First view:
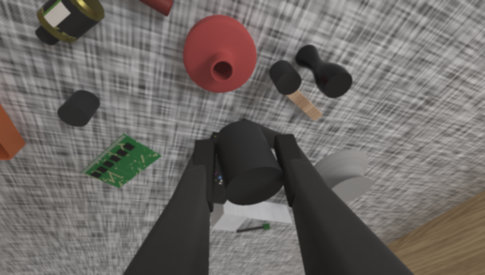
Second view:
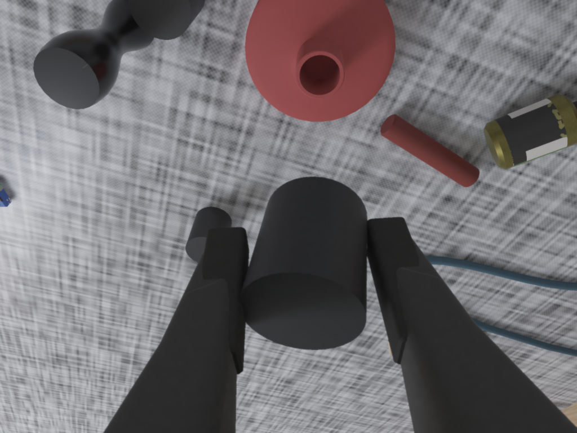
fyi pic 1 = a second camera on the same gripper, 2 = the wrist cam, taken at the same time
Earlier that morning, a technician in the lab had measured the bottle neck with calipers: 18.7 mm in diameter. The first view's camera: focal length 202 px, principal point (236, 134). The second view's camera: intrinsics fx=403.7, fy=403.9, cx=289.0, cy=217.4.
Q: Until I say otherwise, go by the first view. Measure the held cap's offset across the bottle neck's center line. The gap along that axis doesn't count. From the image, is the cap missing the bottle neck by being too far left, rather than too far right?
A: No
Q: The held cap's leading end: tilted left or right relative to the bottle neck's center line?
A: left
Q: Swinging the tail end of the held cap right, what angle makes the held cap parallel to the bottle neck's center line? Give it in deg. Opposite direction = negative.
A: -6
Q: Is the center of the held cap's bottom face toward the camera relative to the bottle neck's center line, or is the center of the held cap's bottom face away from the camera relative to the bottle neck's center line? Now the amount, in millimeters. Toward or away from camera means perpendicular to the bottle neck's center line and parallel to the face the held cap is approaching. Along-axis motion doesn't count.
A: toward, 0.4 mm
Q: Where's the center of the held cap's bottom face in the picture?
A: (238, 140)
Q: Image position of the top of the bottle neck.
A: (222, 71)
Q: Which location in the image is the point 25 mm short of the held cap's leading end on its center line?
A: (254, 183)
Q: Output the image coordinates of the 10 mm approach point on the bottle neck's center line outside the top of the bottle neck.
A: (223, 76)
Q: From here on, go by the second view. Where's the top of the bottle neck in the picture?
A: (319, 75)
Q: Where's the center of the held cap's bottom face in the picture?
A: (316, 216)
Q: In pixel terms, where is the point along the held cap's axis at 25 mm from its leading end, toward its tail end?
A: (302, 306)
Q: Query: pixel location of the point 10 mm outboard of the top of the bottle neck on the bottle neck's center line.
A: (320, 86)
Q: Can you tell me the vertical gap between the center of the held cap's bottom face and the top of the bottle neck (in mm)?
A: 79.9 mm
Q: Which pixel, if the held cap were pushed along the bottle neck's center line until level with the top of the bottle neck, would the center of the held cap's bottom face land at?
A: (315, 77)
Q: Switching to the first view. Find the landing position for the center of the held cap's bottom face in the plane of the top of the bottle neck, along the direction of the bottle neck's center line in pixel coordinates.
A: (224, 70)
